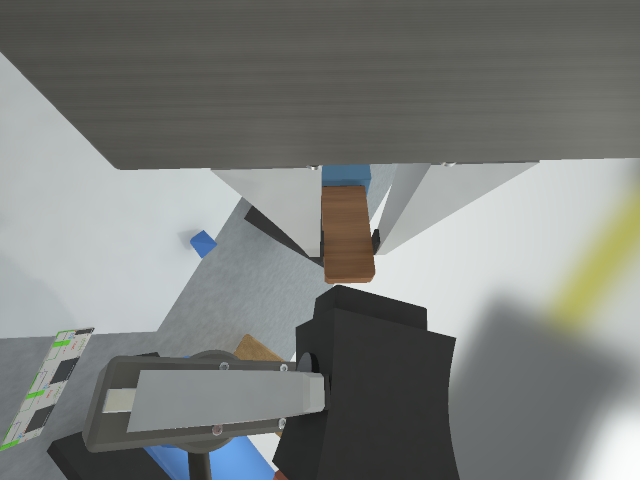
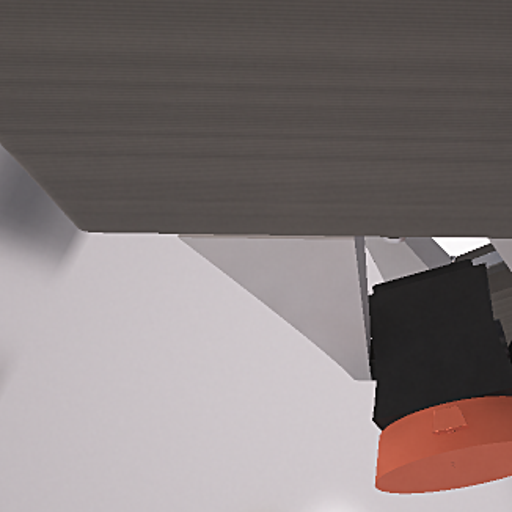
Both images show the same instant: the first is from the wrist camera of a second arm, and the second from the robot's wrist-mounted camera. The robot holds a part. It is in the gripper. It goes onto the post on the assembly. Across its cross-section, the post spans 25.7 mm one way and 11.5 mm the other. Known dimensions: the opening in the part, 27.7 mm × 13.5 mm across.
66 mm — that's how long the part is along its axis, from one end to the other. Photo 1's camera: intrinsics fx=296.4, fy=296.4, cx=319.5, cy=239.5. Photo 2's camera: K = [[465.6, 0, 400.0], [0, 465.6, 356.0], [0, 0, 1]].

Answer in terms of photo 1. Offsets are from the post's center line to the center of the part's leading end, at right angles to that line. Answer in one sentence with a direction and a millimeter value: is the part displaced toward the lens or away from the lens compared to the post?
It is displaced 39.5 mm toward the lens.
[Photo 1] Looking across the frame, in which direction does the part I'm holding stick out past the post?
To the right.
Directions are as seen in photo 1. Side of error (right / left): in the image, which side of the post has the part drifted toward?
Right
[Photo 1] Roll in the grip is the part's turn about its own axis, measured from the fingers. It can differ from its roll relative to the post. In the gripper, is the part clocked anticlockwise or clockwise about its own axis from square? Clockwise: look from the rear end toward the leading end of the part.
anticlockwise
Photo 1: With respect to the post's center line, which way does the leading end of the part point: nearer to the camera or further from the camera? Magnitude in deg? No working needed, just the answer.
further, 3°
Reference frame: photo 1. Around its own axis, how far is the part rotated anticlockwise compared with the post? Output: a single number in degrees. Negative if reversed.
-21
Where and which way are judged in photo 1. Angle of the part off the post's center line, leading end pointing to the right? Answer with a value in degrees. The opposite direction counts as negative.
10
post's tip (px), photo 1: [349, 280]
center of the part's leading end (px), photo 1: [369, 303]
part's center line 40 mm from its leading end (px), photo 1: [361, 431]
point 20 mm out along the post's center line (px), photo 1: [352, 320]
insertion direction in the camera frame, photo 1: [-0.03, -0.90, 0.44]
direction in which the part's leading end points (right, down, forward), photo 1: [0.14, -0.88, 0.46]
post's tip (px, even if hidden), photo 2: [362, 169]
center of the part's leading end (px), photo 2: [426, 289]
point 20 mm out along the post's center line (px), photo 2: [359, 219]
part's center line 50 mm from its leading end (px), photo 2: [454, 417]
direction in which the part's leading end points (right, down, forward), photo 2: [-0.14, -0.86, 0.49]
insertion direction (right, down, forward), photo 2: [0.01, -0.90, 0.43]
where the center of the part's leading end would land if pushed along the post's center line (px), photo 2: [425, 240]
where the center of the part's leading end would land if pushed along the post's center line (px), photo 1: [363, 248]
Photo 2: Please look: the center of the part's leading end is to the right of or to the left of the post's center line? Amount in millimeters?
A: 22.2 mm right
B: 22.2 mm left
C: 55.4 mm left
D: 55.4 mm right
A
